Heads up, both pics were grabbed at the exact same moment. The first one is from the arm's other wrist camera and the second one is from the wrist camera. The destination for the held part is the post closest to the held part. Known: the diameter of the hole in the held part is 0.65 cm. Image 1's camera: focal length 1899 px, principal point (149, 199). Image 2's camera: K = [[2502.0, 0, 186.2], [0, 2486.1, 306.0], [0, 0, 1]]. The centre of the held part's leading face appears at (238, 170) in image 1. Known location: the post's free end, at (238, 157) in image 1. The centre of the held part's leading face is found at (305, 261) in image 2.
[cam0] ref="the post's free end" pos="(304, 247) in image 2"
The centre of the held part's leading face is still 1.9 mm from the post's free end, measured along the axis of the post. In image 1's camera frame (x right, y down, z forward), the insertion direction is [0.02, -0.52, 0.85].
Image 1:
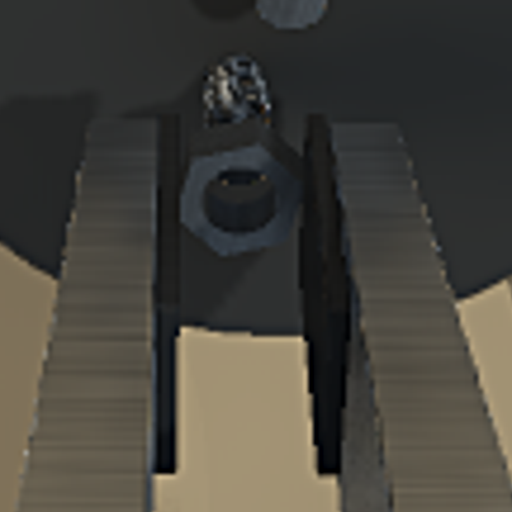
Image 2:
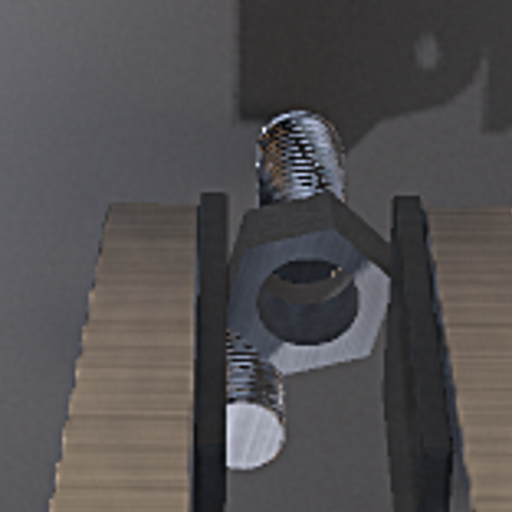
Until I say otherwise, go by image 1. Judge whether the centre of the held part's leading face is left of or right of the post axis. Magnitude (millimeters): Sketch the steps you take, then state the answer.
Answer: Leading end at (238, 170), post at (238, 157)
Gap along the axis ≈ 1.9 mm
Pushed straight on, it lands at (238, 158)
Its miss has a component of 0.6 px left
Scale that way ≈ 11.73 px/mm
Offset = 0.6 / 11.73 = 0.1 mm
Final answer: left, 0.1 mm
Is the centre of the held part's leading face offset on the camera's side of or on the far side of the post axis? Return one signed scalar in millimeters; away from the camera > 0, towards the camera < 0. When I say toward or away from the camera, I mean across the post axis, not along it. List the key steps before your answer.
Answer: Image 1: leading end at (238, 170), post at (238, 157)
Image 2: leading end at (305, 261), post at (304, 247)
Let g be the gap along the axis, d the offset away from image 1's camera, and s the offset to the right in image 1
s ≈ 0.0 mm
In image 1 it looks 1.0 mm out along the axis: 0.5 g + 0.87 d = 1.0
In image 2 it looks 0.9 mm out along the axis: 0.5 g - 0.87 d - 0.01 s = 0.9
Solving: g = 1.9 mm, d = 0.1 mm
Final answer: 0.1
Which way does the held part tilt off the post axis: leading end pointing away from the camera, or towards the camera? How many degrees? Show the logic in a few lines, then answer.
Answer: If it were straight, the held part would be seen about 30° from end-on
It's seen about 30° from end-on
Its tail end leans 30 - 30 = 0°
Final answer: 0°
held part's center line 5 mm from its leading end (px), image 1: (239, 200)
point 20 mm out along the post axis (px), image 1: (244, 288)
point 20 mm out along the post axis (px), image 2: (313, 419)
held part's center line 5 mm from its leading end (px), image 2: (308, 301)
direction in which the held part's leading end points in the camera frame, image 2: [0.01, -0.52, 0.85]
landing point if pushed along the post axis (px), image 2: (305, 246)
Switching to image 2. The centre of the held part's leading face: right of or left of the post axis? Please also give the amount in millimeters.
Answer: 0.0 mm
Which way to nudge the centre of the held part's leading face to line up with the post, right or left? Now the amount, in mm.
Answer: 0.0 mm
